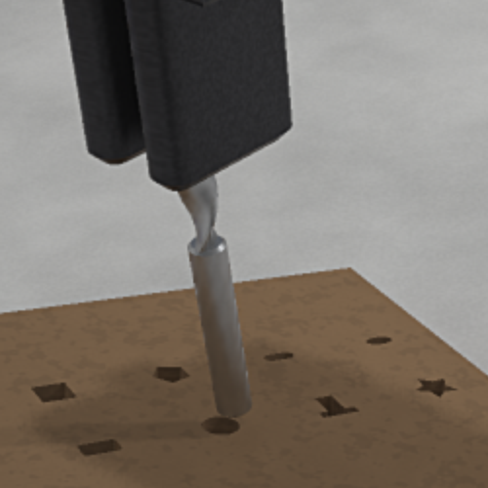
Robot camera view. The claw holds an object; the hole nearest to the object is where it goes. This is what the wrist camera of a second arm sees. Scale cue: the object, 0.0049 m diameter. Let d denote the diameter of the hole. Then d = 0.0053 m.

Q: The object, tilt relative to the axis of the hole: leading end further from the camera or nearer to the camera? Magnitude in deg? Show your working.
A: If it were straight, the object would be seen about 62° from end-on
It's seen about 51° from end-on
Its rear end leans 62 - 51 = 11° nearer to the camera, so its leading end points further from the camera
Final answer: Further, 11°
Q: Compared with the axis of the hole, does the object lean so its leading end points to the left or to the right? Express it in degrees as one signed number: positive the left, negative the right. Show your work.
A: Leading end at (234, 408)
30 mm back along its center line: (203, 226)
If it were straight, that would be at (244, 203)
The difference has a component of 39.4 px to the left
At about 7.98 px/mm, that's 39.4 / 7.98 = 4.9 mm
Its rear end leans asin(4.9 / 30) = 9° that way, so its leading end points to the right
Final answer: -9
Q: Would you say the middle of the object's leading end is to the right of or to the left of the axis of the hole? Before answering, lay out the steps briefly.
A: Leading end at (234, 408), hole at (220, 425)
Gap along the axis ≈ 3.3 mm
Pushed straight in, it lands at (233, 429)
Its miss has a component of 13.2 px to the right
Scale that way ≈ 7.34 px/mm
Offset = 13.2 / 7.34 = 1.8 mm
Final answer: Right
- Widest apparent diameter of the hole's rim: 38 px
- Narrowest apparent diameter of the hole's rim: 18 px
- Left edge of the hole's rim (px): (201, 424)
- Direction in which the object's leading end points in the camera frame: [0.01, 0.76, 0.66]
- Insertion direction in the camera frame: [-0.13, 0.88, 0.46]
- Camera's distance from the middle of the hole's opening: 23.8 cm
